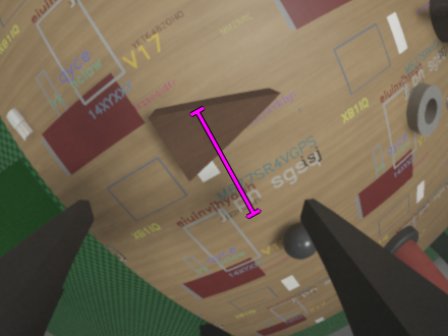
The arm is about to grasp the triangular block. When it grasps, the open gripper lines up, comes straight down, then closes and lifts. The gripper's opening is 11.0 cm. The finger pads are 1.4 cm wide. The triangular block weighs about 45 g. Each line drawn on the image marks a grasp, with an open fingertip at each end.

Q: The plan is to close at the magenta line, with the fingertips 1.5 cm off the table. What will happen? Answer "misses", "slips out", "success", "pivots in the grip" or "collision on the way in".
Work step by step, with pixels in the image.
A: Open fingertips: [197, 111] and [253, 213]
Way in: a finger hits the triangular block at [188, 116].
Answer: collision on the way in
